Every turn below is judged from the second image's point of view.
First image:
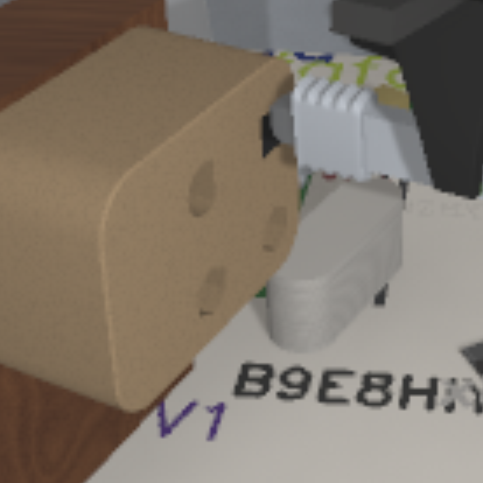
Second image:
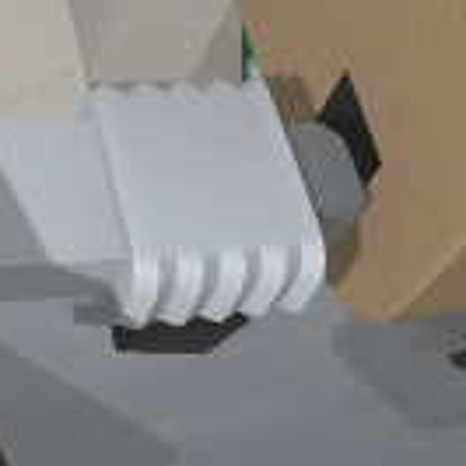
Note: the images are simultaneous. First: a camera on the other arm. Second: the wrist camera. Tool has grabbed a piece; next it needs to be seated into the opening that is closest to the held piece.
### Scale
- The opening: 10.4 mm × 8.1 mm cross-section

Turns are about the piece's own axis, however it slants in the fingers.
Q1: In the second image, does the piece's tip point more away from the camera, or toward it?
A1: Away
